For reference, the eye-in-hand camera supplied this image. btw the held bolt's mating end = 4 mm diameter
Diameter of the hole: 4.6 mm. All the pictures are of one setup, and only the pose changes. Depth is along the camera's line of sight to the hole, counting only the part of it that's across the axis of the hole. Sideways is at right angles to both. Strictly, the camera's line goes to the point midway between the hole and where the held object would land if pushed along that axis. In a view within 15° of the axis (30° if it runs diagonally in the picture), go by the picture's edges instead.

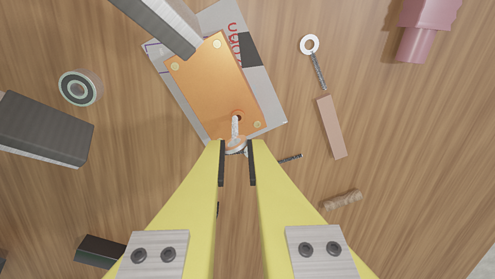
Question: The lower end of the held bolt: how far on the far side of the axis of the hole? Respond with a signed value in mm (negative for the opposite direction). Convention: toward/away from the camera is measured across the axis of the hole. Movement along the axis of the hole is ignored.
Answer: -0.6
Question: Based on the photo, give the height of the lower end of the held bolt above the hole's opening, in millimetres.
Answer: 1.4 mm

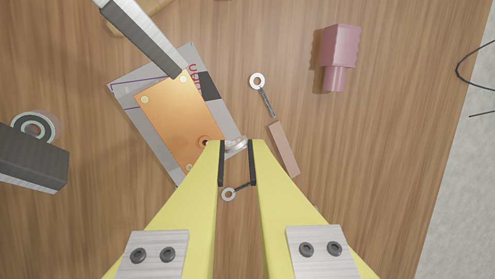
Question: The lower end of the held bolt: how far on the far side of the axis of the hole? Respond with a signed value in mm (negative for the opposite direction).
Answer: -4.1
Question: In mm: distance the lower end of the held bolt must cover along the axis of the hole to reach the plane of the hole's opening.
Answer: Can't tell exactly from this far: roughly 11 to 30 mm. A closer look would help.

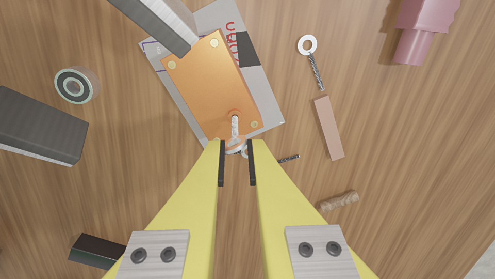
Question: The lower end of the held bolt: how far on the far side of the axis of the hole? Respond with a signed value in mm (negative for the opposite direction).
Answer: 0.0
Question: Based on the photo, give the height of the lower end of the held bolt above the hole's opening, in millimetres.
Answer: 1.0 mm

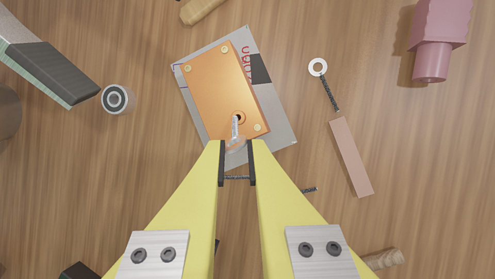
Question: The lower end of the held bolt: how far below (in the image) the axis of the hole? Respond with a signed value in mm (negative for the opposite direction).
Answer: 0.5
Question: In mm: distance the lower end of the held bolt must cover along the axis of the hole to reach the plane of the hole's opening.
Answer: Can't tell exactly when looking along the axis: roughly 0 to 11 mm. A side view would settle it.

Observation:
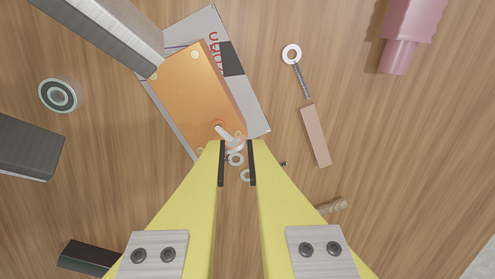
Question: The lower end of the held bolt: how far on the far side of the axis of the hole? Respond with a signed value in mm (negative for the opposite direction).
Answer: 0.0
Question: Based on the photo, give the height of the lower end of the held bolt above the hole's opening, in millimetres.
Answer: 0.8 mm

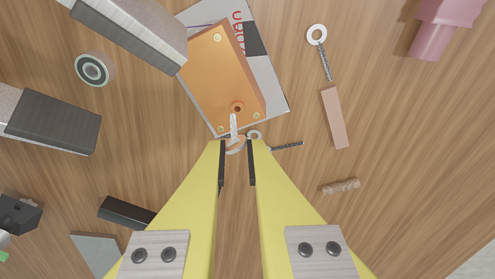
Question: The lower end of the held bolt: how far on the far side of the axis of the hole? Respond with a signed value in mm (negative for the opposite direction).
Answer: -0.1
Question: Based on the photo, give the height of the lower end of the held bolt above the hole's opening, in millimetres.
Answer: 10.5 mm

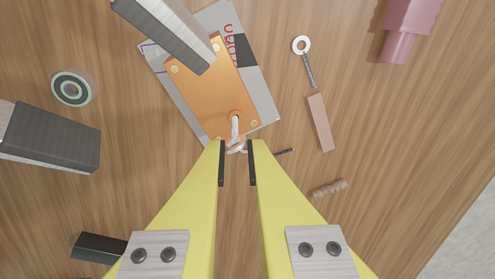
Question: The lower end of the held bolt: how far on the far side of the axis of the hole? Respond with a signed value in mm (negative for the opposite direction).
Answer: -3.6
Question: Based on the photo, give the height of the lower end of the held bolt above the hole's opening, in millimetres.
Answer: 8.3 mm

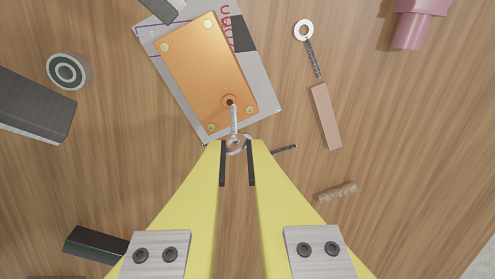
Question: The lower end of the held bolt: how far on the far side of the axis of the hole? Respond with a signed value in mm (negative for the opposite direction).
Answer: 1.6
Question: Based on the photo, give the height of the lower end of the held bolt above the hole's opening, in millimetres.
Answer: 3.3 mm
